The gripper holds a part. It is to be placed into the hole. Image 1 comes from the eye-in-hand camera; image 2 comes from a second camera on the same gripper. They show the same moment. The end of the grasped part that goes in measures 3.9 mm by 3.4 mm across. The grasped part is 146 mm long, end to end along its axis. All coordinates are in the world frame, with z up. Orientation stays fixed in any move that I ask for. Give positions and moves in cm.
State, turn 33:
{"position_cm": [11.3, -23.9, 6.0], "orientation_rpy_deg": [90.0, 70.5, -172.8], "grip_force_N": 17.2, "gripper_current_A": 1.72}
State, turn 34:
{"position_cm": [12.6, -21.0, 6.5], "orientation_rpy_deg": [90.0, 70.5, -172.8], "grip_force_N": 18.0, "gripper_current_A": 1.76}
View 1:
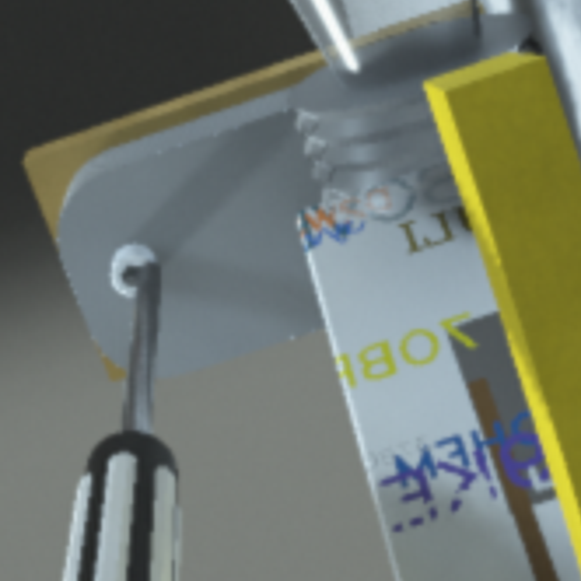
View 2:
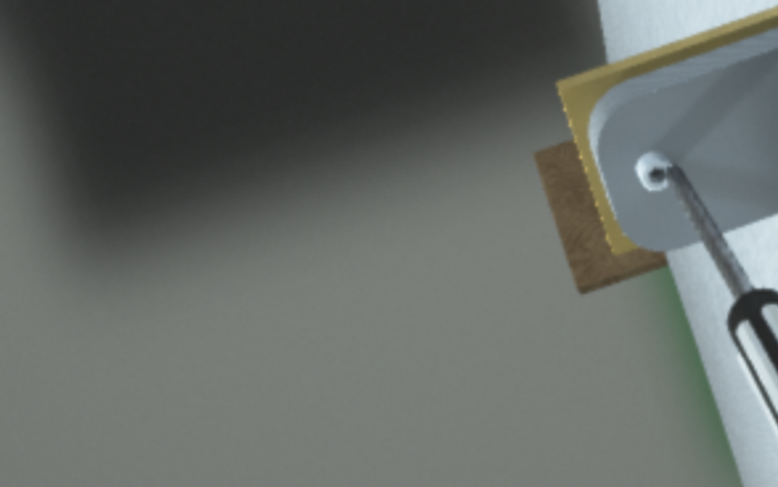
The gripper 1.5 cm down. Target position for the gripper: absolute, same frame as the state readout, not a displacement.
[12.6, -21.0, 5.0]

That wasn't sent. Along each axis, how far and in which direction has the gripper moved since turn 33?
[1.3, 2.9, 0.5]

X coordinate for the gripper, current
12.6
